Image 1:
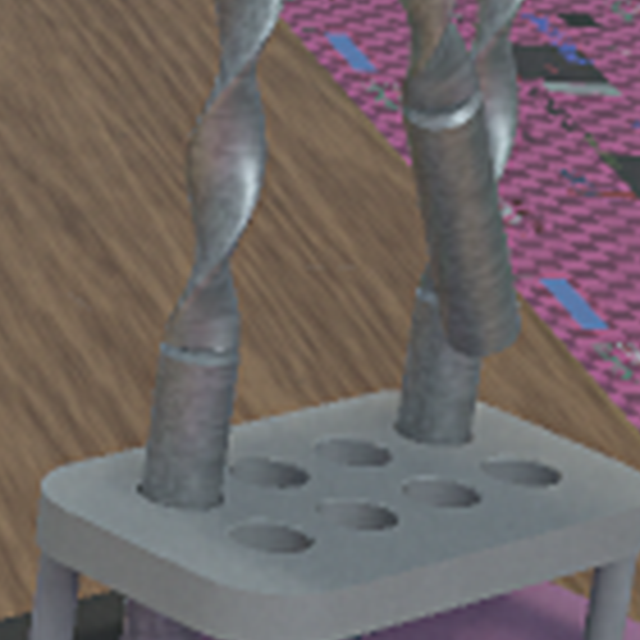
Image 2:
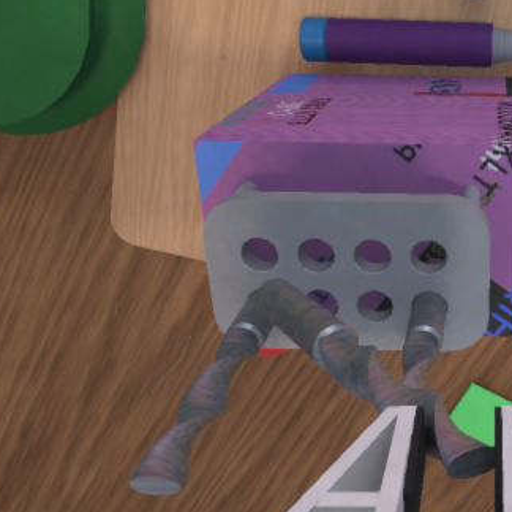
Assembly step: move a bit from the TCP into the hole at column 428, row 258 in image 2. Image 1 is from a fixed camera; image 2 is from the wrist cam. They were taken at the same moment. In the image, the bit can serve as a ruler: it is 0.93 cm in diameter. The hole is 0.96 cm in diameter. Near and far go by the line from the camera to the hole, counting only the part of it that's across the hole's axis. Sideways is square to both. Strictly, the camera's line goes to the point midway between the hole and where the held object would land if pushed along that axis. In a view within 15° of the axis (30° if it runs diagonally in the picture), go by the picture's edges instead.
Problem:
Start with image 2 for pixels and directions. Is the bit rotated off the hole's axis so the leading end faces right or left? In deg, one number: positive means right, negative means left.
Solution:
-26
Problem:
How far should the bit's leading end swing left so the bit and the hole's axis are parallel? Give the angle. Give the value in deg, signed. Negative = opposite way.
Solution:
-26
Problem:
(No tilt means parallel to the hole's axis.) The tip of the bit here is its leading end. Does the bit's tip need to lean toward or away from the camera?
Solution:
It needs to lean toward the camera.
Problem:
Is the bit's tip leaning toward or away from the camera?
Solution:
It's leaning away from the camera.
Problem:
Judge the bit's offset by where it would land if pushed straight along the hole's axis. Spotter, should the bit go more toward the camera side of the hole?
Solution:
Yes
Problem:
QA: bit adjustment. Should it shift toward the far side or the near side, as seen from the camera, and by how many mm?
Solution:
Near side, 16 mm
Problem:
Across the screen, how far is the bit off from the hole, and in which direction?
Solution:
32 mm to the left
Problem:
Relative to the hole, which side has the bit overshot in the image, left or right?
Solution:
Left
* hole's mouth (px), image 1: (271, 536)
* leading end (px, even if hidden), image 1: (483, 331)
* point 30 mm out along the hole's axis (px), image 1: (305, 290)
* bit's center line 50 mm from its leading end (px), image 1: (430, 43)
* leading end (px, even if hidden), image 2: (274, 296)
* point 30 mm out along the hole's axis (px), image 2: (417, 313)
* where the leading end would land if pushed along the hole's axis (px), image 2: (293, 263)
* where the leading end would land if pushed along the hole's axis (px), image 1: (460, 477)
